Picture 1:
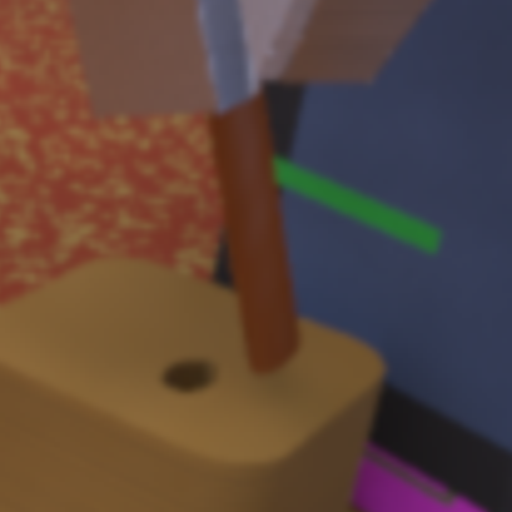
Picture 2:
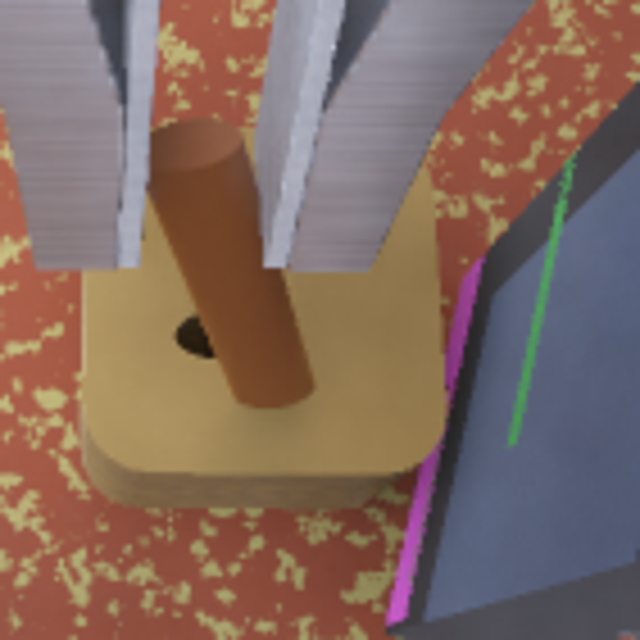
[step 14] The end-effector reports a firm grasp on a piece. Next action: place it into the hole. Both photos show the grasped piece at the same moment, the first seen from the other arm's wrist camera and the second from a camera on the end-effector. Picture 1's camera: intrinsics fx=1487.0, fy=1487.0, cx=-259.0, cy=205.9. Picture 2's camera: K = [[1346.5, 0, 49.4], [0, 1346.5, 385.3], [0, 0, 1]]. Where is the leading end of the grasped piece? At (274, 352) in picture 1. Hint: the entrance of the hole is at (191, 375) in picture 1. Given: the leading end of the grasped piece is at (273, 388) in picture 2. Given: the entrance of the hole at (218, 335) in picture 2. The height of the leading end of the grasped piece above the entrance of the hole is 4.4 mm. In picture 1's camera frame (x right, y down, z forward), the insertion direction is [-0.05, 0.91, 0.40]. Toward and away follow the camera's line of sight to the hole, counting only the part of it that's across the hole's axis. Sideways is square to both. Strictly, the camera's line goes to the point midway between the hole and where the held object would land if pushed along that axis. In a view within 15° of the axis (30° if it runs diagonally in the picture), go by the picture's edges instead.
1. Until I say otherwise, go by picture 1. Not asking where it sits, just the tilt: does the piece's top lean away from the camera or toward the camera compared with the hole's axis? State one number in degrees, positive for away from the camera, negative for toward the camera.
-11

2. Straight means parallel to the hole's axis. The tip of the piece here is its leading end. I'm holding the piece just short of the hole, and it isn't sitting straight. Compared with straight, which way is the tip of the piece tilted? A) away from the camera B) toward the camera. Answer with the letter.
A

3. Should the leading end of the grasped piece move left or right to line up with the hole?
Left

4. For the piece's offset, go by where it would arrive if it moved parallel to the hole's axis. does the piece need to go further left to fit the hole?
yes

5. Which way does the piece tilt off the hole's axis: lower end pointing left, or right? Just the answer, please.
Right
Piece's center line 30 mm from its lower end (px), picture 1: (239, 131)
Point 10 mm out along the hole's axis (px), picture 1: (206, 301)
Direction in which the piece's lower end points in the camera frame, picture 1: [0.29, 0.85, 0.45]
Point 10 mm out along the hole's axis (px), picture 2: (229, 308)
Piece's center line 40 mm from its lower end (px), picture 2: (200, 184)
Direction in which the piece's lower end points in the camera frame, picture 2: [0.29, 0.42, 0.86]
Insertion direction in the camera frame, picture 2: [0.01, 0.24, 0.97]
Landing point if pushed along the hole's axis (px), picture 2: (267, 397)
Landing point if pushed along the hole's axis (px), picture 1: (267, 384)

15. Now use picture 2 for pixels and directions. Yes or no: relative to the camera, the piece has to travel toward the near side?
No

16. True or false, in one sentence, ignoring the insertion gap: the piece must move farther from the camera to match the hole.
True, it must move farther from the camera.
